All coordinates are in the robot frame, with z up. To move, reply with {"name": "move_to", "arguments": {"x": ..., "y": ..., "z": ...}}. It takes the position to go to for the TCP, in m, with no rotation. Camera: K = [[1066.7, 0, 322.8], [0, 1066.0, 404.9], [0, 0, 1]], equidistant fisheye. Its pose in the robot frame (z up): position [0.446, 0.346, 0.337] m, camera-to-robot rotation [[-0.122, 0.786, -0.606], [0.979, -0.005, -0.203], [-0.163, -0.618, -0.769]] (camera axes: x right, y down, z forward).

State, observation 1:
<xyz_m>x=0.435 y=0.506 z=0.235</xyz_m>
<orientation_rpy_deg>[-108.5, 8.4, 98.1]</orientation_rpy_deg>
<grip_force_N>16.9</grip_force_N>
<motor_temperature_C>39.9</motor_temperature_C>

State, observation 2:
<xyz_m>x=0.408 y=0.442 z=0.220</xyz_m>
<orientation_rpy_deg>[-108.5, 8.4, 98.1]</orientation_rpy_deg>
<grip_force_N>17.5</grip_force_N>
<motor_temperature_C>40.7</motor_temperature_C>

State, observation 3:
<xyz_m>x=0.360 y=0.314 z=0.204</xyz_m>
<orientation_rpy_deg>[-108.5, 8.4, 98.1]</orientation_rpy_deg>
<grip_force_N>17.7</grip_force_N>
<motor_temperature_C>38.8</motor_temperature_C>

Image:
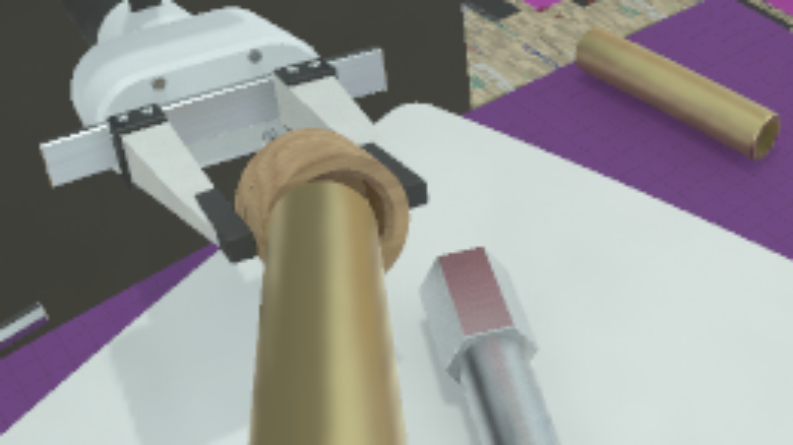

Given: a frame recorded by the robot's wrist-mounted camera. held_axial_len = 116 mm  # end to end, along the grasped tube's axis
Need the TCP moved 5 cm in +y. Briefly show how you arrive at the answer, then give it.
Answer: Now at x=0.360 y=0.314 z=0.204
Move by x=0.000 y=0.050 z=0.000
x: 0.360 + 0.000 = 0.360
y: 0.314 + 0.050 = 0.364
z: 0.204 + 0.000 = 0.204
Final answer: {"name": "move_to", "arguments": {"x": 0.360, "y": 0.364, "z": 0.204}}
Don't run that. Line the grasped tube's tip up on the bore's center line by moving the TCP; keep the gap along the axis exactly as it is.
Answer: {"name": "move_to", "arguments": {"x": 0.358, "y": 0.319, "z": 0.200}}
